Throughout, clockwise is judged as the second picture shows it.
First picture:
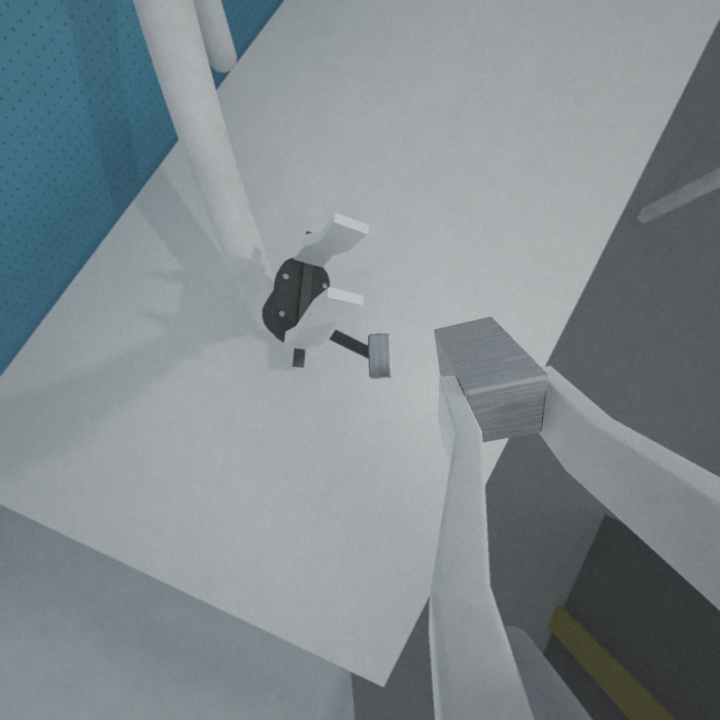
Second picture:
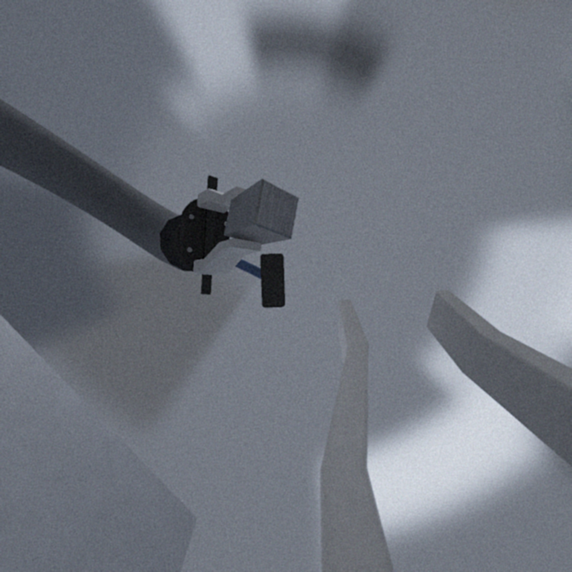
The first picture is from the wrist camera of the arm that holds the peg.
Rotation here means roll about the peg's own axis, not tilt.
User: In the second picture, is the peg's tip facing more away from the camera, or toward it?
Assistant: Toward

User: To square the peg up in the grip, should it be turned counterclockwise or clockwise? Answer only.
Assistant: Counterclockwise

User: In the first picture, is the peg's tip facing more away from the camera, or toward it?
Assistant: Away
